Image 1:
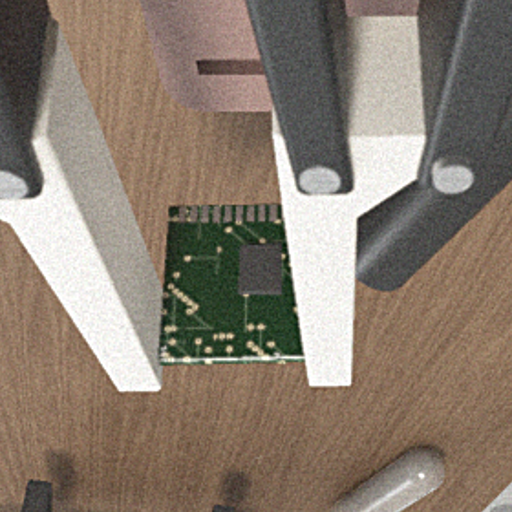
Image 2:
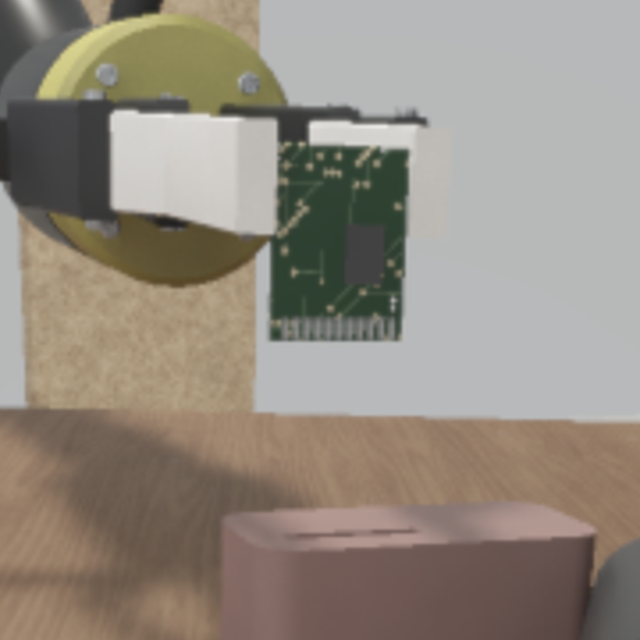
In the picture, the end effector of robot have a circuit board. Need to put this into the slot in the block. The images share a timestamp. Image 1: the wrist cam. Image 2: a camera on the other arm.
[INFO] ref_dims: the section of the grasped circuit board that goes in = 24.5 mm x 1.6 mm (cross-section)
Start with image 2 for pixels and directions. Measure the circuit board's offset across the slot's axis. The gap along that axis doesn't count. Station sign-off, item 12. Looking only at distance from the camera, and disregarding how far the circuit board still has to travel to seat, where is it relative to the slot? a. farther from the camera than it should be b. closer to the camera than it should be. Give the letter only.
b
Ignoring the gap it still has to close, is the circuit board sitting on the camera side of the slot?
Yes
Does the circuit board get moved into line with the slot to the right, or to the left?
right
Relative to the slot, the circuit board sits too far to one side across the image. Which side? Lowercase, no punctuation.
left
